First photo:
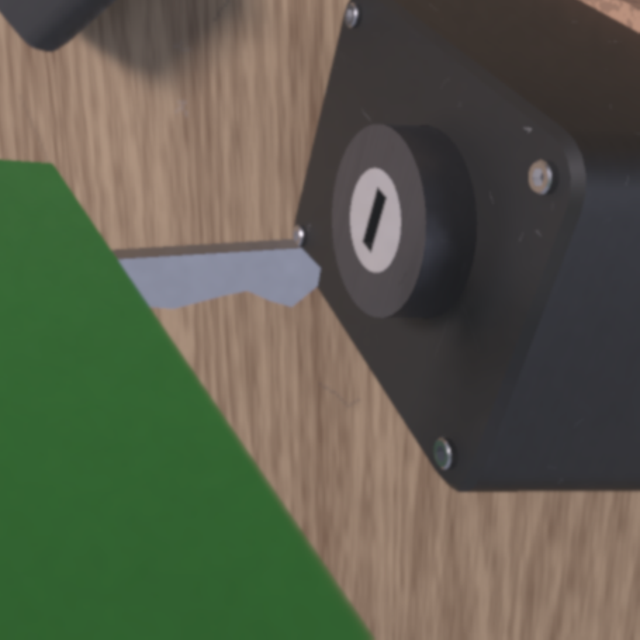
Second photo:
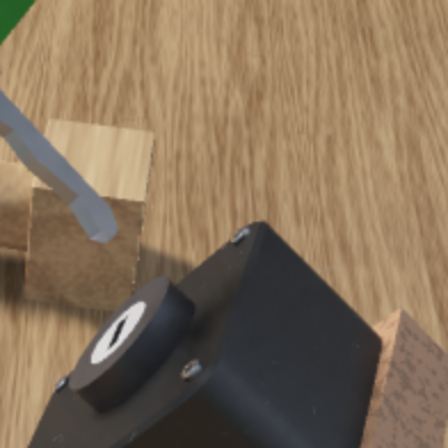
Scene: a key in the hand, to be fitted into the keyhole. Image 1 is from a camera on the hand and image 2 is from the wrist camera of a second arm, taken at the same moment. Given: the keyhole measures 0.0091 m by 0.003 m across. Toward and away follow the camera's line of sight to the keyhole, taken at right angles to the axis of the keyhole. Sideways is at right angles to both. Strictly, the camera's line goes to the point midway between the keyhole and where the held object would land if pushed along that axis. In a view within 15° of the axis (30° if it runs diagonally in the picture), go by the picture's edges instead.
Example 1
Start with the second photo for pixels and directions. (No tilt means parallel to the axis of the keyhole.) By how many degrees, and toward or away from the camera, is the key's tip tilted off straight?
4 degrees, away from the camera.
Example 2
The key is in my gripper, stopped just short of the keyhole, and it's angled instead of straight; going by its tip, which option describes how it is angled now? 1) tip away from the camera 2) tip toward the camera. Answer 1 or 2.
1
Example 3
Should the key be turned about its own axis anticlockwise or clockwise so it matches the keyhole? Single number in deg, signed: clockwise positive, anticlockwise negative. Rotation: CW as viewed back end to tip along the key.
4
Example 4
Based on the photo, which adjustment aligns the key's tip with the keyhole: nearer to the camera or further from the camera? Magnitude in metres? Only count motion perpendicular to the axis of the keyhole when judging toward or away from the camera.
0.007 m further
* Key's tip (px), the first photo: (314, 272)
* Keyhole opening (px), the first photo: (374, 220)
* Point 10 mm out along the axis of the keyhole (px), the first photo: (305, 218)
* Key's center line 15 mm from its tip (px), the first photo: (201, 279)
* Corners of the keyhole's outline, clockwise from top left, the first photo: (377, 186), (387, 197), (371, 253), (362, 241)
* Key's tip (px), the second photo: (111, 235)
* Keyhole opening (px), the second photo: (117, 333)
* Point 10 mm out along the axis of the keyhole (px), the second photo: (78, 297)
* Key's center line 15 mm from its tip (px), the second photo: (52, 172)
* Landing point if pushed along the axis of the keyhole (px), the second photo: (168, 289)
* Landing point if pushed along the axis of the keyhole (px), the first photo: (421, 273)
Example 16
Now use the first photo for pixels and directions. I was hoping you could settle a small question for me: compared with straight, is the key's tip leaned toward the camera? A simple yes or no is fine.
No
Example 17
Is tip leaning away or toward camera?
away
